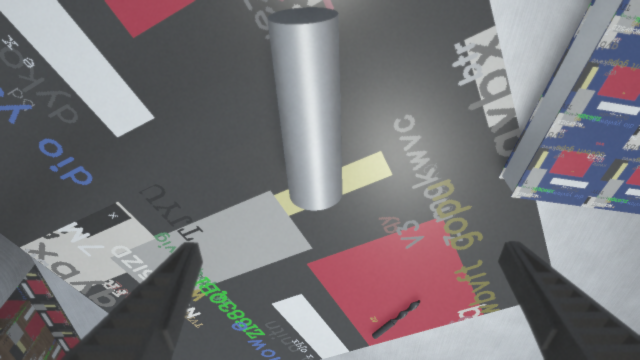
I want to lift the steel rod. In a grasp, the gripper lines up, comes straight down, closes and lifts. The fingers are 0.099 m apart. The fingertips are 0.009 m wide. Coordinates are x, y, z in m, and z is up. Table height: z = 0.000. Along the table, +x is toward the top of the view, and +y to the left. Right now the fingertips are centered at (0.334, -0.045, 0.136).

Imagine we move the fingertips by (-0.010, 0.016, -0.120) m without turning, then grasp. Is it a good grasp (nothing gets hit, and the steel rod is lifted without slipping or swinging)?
Yes.

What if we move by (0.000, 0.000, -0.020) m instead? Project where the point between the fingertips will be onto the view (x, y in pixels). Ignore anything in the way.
(347, 211)
